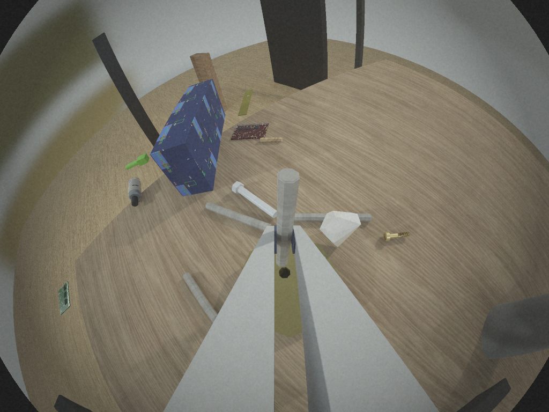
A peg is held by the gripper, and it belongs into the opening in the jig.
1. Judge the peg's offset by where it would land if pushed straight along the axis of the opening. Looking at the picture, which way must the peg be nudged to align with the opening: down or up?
Down

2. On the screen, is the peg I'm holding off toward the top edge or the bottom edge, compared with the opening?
top

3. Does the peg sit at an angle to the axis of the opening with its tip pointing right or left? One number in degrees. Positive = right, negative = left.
-8

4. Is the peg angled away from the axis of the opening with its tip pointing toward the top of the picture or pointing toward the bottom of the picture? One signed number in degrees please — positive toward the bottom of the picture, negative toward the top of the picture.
7

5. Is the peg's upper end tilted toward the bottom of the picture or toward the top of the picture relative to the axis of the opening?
up
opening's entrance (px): (284, 272)
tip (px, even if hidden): (281, 262)
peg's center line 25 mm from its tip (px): (283, 246)
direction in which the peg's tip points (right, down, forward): [0.00, 0.63, 0.78]
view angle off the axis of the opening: 13 deg

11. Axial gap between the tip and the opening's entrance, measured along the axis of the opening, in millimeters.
Hard to tell when looking along the axis: about 20 to 38 mm. A look from the side would settle it.
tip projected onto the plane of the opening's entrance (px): (284, 269)
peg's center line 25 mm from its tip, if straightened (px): (277, 250)
